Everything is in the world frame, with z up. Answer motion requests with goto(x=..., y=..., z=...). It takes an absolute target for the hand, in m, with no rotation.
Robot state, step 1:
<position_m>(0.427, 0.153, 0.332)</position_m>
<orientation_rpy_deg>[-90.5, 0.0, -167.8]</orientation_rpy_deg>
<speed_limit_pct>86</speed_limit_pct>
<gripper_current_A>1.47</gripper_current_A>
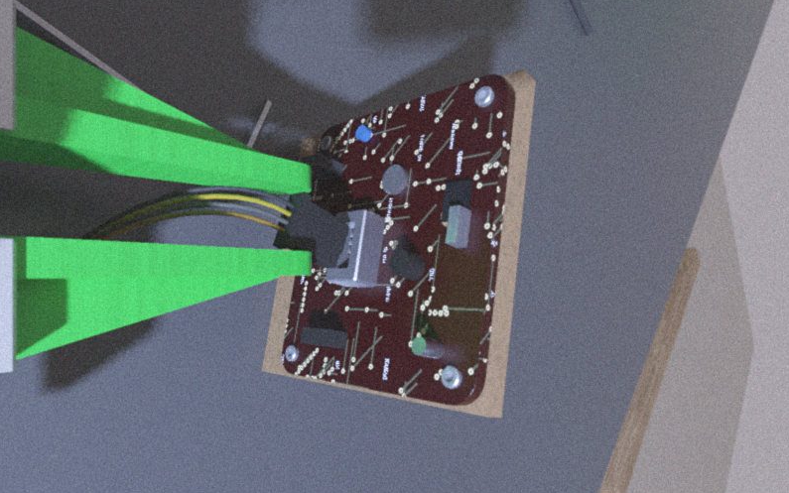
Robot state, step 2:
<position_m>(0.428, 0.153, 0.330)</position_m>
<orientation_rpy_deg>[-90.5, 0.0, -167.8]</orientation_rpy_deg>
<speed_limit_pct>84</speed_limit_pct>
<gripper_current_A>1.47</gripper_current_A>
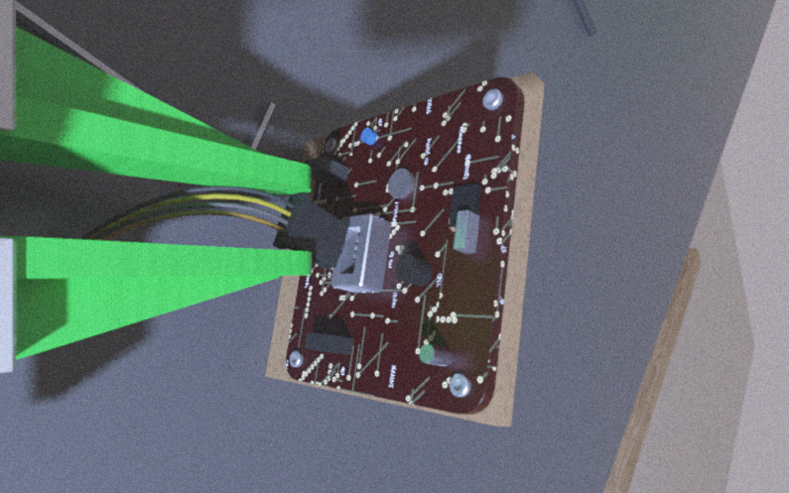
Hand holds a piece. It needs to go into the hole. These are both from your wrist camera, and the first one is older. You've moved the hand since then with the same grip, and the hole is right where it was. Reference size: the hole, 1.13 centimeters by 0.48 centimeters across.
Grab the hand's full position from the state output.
(0.428, 0.153, 0.330)
